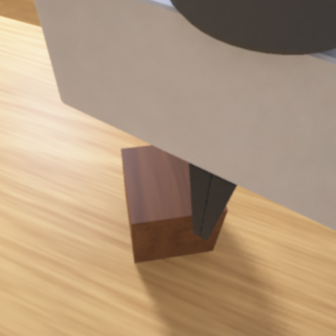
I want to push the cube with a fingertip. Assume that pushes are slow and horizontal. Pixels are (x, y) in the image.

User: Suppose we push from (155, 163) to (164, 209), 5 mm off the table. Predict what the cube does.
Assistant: It slides along with almost no turn.
